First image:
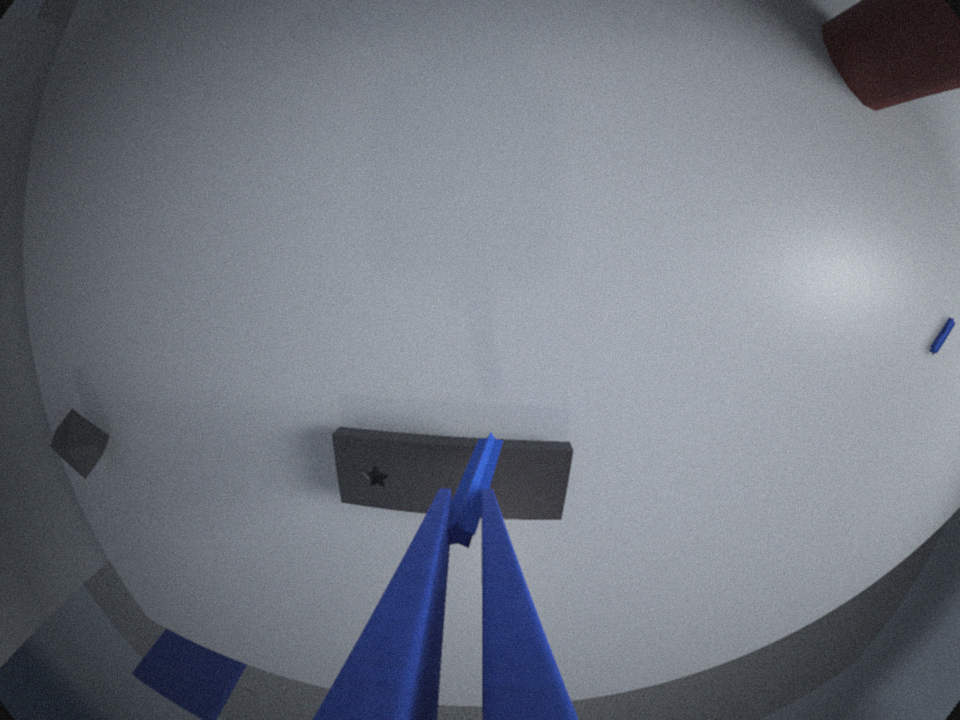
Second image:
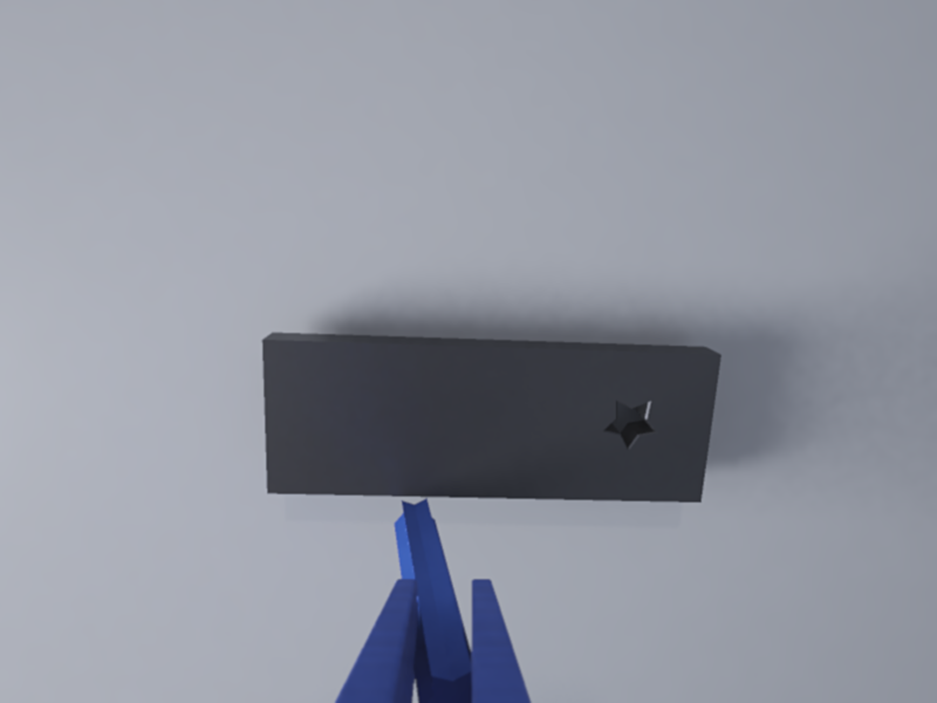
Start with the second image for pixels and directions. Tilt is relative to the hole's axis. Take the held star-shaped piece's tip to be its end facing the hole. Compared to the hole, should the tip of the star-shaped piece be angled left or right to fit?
Right.
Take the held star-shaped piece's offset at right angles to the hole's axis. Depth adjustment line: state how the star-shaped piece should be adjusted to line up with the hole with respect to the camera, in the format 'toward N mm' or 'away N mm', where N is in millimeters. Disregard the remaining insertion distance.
toward 3.9 mm
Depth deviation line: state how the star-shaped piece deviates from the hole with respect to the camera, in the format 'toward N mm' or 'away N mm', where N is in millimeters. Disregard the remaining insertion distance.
away 3.9 mm
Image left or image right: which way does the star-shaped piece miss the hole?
Image left
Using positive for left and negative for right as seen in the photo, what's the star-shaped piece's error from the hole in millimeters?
+42.9 mm
